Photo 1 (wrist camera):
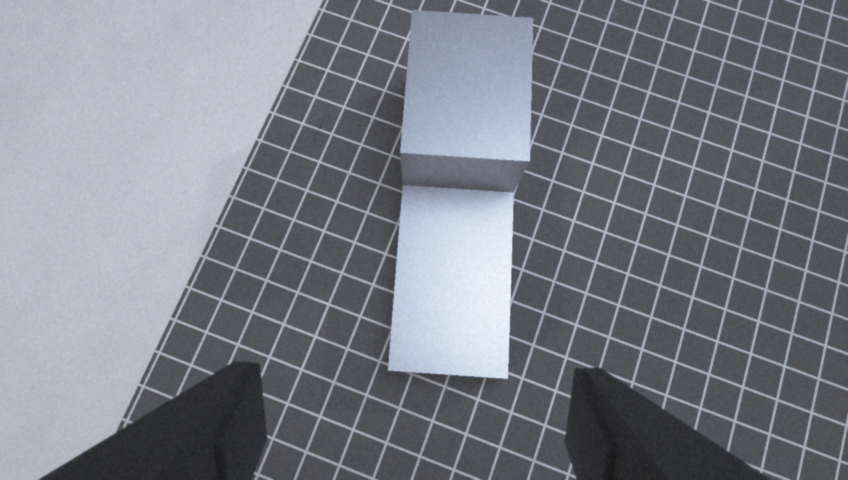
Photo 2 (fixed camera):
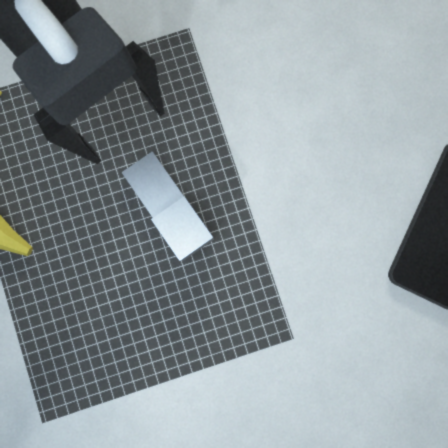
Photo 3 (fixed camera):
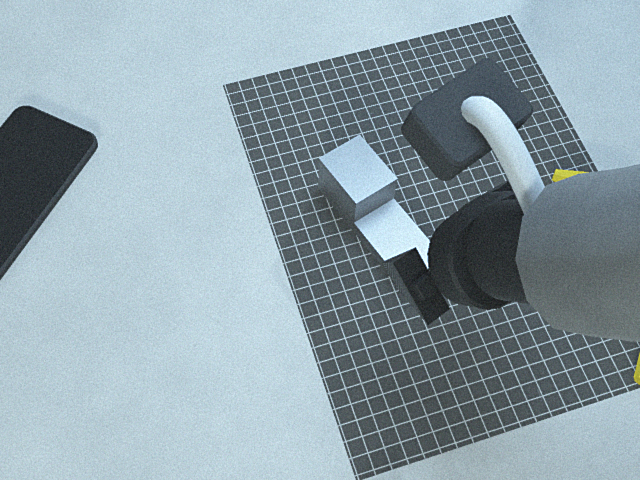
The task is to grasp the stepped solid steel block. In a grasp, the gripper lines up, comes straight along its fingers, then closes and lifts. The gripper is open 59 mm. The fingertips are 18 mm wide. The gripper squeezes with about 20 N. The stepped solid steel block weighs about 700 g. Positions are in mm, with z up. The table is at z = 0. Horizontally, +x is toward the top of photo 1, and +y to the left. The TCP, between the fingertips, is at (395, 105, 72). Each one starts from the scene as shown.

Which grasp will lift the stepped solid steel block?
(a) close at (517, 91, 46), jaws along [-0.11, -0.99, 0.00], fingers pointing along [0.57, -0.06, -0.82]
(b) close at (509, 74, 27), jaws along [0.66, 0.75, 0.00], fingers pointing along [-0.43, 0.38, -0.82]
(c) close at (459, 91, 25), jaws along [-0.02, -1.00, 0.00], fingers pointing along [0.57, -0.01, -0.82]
(c)
